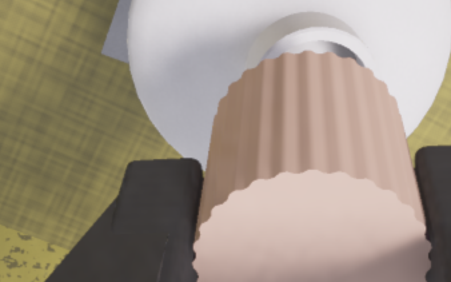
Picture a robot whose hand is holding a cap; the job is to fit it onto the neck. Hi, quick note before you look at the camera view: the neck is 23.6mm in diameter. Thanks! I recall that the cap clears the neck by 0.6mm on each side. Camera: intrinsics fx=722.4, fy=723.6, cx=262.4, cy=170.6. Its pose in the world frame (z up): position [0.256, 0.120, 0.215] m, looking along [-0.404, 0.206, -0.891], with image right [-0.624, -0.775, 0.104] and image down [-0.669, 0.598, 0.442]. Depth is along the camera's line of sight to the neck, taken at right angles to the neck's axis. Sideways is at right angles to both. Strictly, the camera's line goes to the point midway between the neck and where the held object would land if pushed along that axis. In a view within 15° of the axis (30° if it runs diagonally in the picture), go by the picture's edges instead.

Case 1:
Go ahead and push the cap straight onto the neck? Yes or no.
No. Tilt the cap's rear end 11.2 degrees to the right and 6.5 degrees toward the viewer, pivoting on its leading end. Move the cap 4.3 mm to the right and 0.6 mm toward the viewer. Then guide it straight on.

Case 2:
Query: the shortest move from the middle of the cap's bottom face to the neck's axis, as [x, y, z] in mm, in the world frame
[-0.5, -4.3, 0.0]

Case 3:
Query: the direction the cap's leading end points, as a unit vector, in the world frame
[0.06, -0.22, -0.97]

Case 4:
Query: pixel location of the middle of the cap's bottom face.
[307, 135]

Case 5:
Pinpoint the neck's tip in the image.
[316, 94]

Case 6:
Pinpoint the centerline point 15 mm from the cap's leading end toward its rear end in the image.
[308, 193]

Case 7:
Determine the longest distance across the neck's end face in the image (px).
130

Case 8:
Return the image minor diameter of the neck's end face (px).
119

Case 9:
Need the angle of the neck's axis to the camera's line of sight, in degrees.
22.7

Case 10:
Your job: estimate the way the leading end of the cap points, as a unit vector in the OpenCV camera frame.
[0.03, -0.60, 0.80]

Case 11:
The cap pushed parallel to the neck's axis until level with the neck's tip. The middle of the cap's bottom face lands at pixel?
[295, 107]

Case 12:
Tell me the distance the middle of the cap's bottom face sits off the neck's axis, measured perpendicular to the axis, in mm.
4.3
